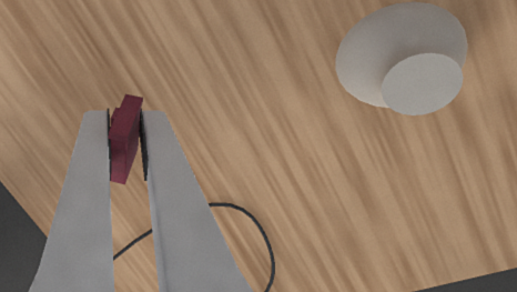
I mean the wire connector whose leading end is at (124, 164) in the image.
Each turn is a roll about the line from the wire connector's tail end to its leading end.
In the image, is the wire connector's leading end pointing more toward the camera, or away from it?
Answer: away
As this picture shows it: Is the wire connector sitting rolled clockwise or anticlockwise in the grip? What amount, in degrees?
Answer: clockwise, 18°
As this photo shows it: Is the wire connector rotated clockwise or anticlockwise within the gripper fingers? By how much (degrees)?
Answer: clockwise, 18°
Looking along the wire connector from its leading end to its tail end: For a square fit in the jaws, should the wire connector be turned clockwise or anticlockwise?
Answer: clockwise
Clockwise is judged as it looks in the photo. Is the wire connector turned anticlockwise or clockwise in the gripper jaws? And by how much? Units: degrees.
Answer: clockwise, 18°
